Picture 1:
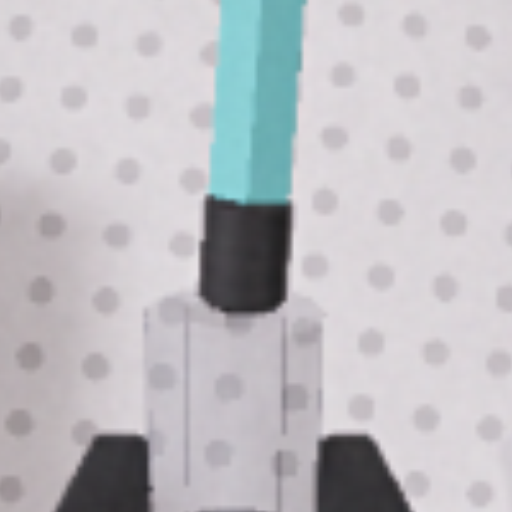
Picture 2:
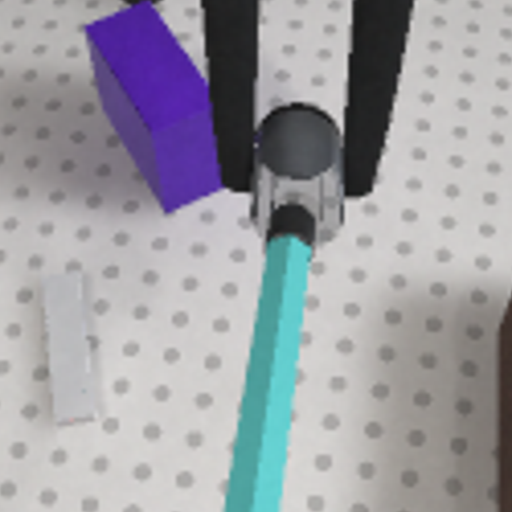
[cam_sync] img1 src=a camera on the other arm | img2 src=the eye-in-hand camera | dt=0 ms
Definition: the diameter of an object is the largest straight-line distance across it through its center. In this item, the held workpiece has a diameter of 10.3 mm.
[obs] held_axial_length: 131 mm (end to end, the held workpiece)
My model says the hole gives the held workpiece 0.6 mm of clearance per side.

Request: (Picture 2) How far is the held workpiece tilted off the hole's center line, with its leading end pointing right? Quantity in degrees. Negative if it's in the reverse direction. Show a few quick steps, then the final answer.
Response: Leading end at [292, 220]
50 mm back along its center line: [271, 372]
If it were straight, that would be at [290, 372]
The difference has a component of 19.0 px left
At about 5.48 px/mm, that's 19.0 / 5.48 = 3.5 mm
Its tail end leans asin(3.5 / 50) = 4° that way, so its leading end points right
So: 4

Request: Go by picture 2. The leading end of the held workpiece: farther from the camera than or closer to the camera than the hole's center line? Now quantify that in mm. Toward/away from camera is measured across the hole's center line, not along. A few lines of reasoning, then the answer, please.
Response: Picture 2: leading end at [292, 220], hole at [297, 214]
Picture 1: leading end at [241, 304], hole at [234, 311]
Let g be the gap along the axis, d the offset away from picture 2's camera, and s the offset to the right in picture 2
s ≈ -0.9 mm
In picture 2 it looks 1.3 mm out along the axis: 0.55 g + 0.83 d = 1.3
In picture 1 it looks 0.8 mm out along the axis: 0.95 g + 0.31 d - 0.01 s = 0.8
Solving: g = 0.4 mm, d = 1.3 mm
So: farther, 1.3 mm

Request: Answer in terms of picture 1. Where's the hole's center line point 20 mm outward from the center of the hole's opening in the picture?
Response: [233, 137]

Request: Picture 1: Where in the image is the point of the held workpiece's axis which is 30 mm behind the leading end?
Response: [261, 42]

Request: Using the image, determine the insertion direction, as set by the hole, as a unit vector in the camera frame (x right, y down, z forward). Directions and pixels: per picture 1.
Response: [0.01, 0.92, 0.38]

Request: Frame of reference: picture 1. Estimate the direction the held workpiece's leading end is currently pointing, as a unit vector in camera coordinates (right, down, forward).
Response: [-0.06, 0.92, 0.38]

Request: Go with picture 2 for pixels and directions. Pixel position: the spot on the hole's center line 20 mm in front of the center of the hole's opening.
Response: [296, 268]

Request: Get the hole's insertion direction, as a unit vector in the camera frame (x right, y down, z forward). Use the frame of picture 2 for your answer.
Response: [0.05, -0.76, 0.65]

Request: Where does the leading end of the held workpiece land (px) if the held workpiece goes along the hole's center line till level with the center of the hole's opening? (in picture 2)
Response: [292, 218]

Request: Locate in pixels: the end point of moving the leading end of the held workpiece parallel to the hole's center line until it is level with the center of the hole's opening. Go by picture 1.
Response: [241, 308]
